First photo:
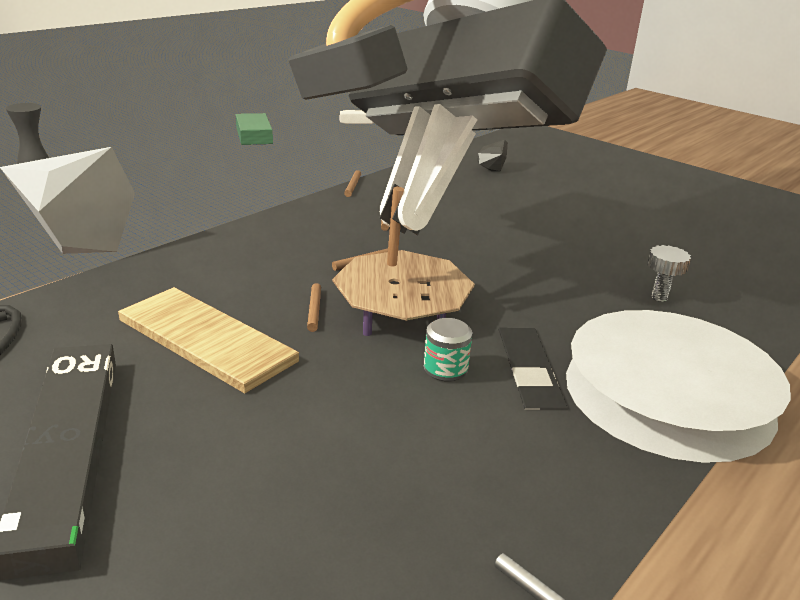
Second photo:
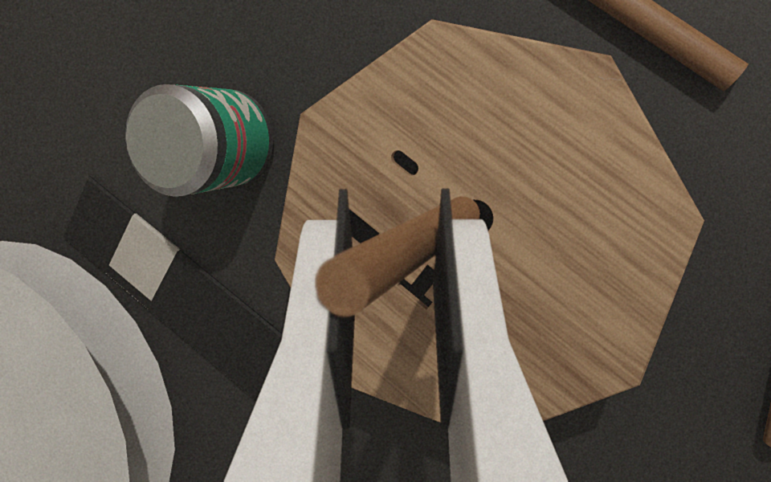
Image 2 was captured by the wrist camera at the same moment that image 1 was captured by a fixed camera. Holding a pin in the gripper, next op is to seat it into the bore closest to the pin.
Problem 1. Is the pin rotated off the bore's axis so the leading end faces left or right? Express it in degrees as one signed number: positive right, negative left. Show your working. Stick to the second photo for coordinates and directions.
Leading end at [462, 213]
30 mm back along its center line: [400, 251]
If it were straight, that would be at [412, 252]
The difference has a component of 12.3 px left
At about 8.11 px/mm, that's 12.3 / 8.11 = 1.5 mm
Its rear end leans asin(1.5 / 30) = 3° that way, so its leading end points right
Final answer: 3
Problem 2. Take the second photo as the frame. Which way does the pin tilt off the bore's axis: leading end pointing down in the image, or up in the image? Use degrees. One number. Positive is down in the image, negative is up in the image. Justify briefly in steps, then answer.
Leading end at [462, 213]
30 mm back along its center line: [400, 251]
If it were straight, that would be at [412, 252]
The difference has a component of 0.0 px up in the image
At about 8.22 px/mm, that's 0.0 / 8.22 = 0.0 mm
Its rear end leans asin(0.0 / 30) = 0° that way
Final answer: 0
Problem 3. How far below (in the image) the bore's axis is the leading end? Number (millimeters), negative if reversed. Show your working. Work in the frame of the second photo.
Leading end at [462, 213], bore at [474, 218]
Gap along the axis ≈ 12.1 mm
Pushed straight in, it lands at [475, 203]
Its miss has a component of 14.4 px up in the image
Scale that way ≈ 5.32 px/mm
Offset = 14.4 / 5.32 = 2.7 mm
Final answer: -2.7
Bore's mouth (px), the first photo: [394, 281]
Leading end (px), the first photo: [391, 263]
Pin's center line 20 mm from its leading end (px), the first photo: [394, 232]
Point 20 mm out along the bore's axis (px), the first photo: [396, 250]
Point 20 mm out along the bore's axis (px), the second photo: [451, 238]
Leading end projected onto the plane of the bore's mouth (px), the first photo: [390, 282]
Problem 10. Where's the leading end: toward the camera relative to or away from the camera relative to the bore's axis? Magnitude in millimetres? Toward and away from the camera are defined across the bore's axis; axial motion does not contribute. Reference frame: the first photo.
1.6 mm toward
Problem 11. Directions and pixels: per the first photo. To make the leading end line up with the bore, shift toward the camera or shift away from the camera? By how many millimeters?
1.6 mm away
